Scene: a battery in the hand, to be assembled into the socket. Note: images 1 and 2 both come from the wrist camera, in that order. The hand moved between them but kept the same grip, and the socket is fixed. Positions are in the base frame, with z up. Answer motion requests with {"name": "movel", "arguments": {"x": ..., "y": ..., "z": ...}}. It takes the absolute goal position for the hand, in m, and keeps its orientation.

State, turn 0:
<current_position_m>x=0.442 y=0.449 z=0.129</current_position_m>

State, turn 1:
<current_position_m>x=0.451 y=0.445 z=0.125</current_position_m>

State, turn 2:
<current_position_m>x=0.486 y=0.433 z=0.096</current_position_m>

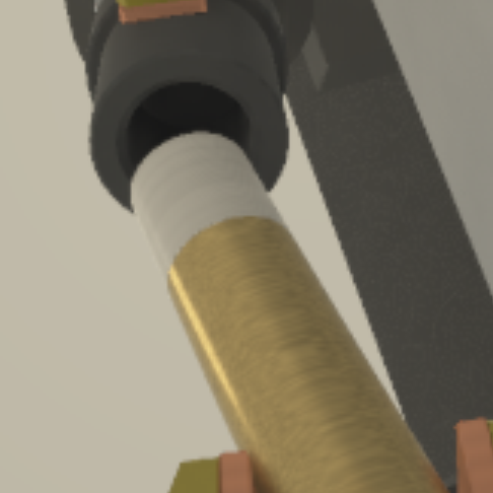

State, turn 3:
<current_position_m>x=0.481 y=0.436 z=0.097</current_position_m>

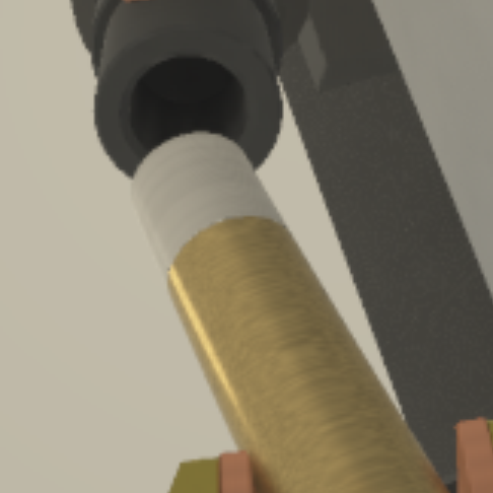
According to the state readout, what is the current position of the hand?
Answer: x=0.481 y=0.436 z=0.097
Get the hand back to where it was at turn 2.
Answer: {"name": "movel", "arguments": {"x": 0.486, "y": 0.433, "z": 0.096}}
